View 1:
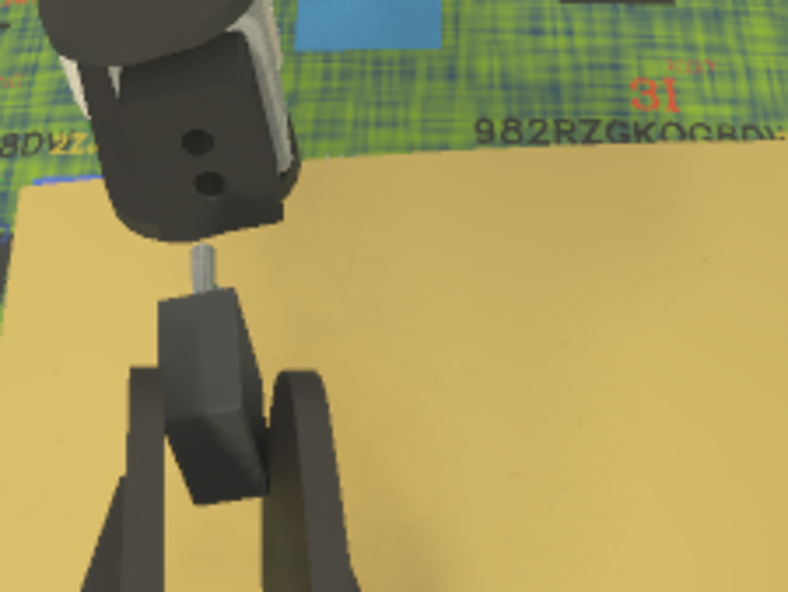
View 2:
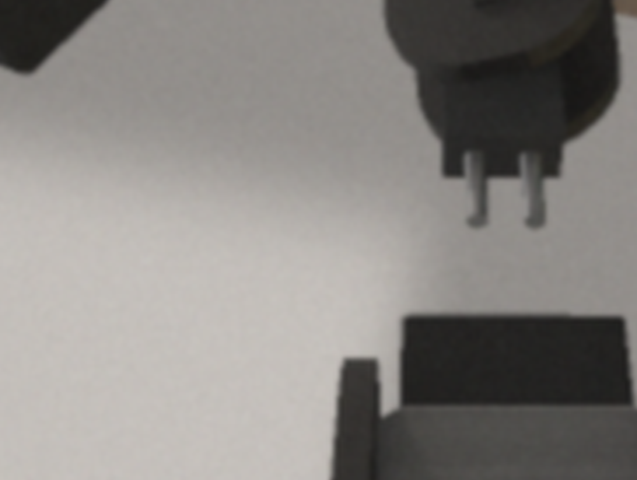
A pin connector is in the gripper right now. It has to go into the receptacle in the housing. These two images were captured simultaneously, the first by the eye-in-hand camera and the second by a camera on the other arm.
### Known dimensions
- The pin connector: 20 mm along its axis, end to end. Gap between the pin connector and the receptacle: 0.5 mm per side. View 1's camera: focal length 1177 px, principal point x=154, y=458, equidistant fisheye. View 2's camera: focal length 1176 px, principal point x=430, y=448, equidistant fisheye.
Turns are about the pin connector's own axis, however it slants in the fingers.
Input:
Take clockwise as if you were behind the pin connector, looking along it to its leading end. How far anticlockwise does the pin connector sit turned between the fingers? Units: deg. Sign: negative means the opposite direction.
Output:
17
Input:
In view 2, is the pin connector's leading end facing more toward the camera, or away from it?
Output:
Toward
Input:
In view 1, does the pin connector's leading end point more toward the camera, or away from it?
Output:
Away
